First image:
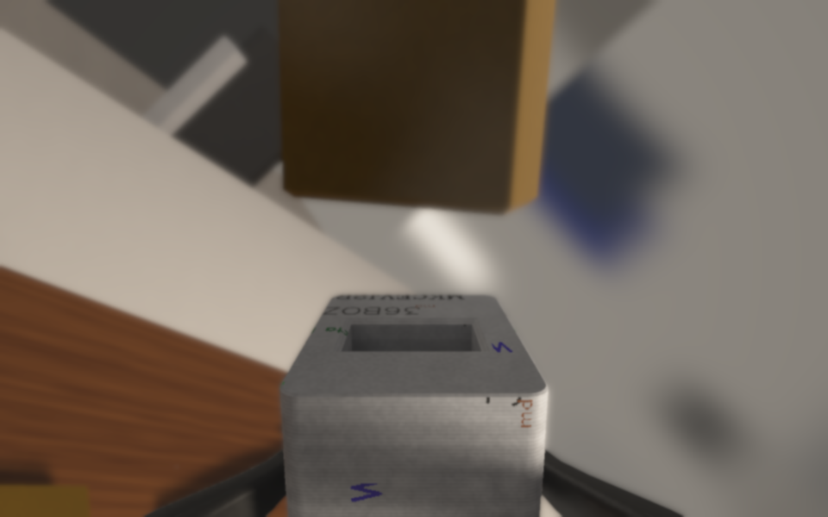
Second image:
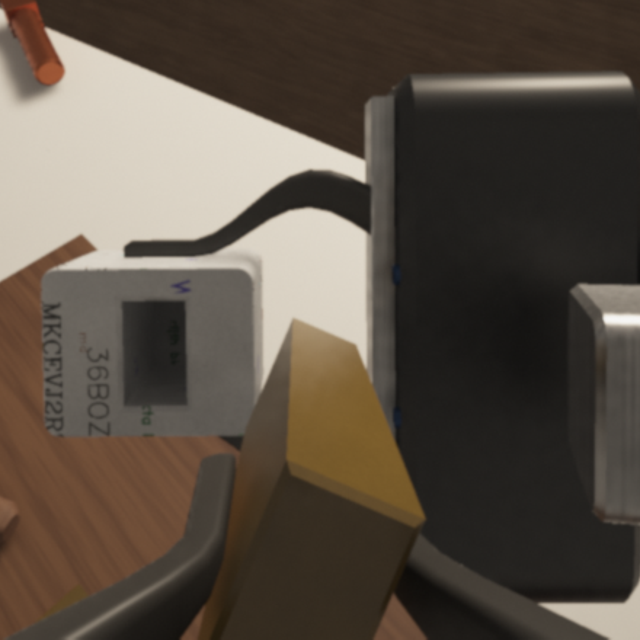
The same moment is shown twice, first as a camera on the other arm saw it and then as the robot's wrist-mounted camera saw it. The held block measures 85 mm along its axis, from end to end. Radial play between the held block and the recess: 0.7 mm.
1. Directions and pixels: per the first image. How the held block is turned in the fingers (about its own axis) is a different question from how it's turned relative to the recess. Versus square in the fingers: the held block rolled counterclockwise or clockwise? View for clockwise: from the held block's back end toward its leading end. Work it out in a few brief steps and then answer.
Across its leading end, its midline runs from [326, 194] to [516, 209]
Square in the fingers, that would run from [310, 197] to [516, 204]
So it's rolled about 24° clockwise
Answer: Clockwise
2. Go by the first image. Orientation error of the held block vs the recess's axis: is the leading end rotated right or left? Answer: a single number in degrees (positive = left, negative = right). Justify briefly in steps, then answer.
Leading end at [413, 201]
10 mm back along its center line: [417, 101]
If it were straight, that would be at [413, 101]
The difference has a component of 3.6 px right
At about 9.96 px/mm, that's 3.6 / 9.96 = 0.4 mm
Its back end leans asin(0.4 / 10) = 2° that way, so its leading end points left
Answer: 2
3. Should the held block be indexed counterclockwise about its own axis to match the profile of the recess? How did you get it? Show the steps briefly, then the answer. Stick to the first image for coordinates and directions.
Across its leading end, its midline runs from [326, 194] to [516, 209]
Matched to the recess, that would run from [310, 197] to [516, 204]
So it's rolled about 24° clockwise
Answer: Yes
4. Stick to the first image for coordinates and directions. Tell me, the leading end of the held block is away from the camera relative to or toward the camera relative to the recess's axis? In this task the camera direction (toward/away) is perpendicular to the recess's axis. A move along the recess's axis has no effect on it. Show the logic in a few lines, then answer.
The first image: leading end at [413, 201], recess at [411, 333]
The second image: leading end at [301, 384], recess at [153, 354]
Let g be the gap along the axis, d the offset away from the first image's camera, and s the offset to the right in the first image
s ≈ 0.3 mm
In the first image it looks 13.7 mm out along the axis: 0.93 g + 0.36 d = 13.7
In the second image it looks 26.3 mm across the axis (right is positive): -0.78 d - 0.63 s = 26.3
Solving: g = 27.9 mm, d = -34.0 mm
Answer: Toward
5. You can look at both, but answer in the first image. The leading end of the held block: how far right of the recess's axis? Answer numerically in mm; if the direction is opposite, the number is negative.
0.3
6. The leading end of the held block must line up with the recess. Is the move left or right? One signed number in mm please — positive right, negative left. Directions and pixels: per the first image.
-0.3
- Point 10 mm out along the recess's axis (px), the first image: [411, 281]
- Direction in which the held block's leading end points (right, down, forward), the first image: [-0.04, 0.98, 0.22]
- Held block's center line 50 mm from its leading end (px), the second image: [302, 473]
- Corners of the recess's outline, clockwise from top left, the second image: [120, 301], [184, 301], [186, 407], [122, 407]
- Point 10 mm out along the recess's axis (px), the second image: [145, 365]
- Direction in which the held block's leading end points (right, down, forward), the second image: [0.01, -0.01, 1.00]
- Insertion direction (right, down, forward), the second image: [0.01, -0.04, 1.00]
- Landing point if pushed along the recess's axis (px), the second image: [300, 351]
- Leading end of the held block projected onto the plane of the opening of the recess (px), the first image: [413, 439]
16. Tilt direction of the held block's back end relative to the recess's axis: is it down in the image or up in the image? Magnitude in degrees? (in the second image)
Up, 2°
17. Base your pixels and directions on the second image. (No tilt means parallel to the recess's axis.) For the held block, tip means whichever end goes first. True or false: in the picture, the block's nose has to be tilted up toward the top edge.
True
